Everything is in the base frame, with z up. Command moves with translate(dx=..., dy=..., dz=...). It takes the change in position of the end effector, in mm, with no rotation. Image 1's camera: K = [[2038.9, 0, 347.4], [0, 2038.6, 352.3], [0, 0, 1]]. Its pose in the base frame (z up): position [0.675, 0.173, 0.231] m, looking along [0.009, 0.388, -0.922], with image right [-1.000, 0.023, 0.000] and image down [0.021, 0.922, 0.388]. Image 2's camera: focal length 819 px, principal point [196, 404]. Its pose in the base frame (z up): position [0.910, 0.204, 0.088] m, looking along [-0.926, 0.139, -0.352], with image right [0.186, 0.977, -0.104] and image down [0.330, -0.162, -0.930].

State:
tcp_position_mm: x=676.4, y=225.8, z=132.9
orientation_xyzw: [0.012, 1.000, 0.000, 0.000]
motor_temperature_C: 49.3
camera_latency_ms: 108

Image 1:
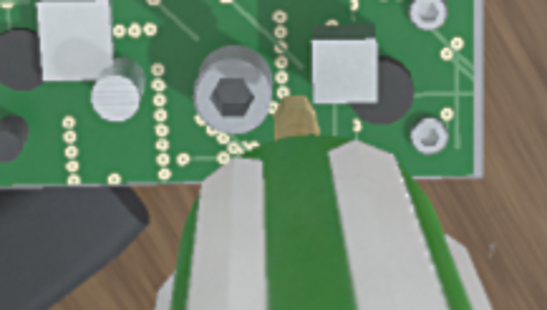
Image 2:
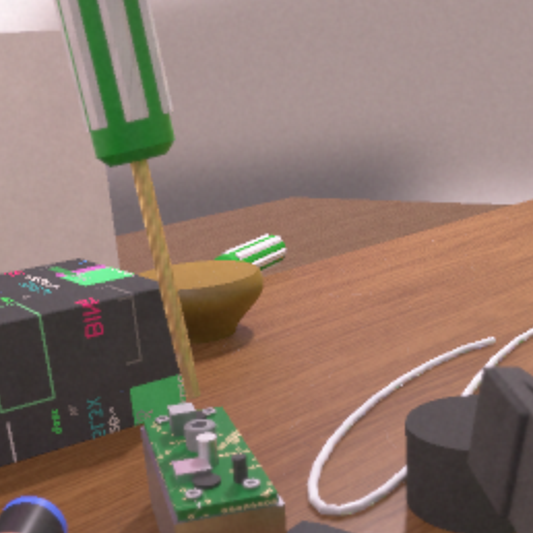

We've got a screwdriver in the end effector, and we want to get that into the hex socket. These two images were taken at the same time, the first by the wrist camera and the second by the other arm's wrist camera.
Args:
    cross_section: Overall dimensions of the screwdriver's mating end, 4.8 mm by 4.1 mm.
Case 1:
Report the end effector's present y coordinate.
225.8 mm
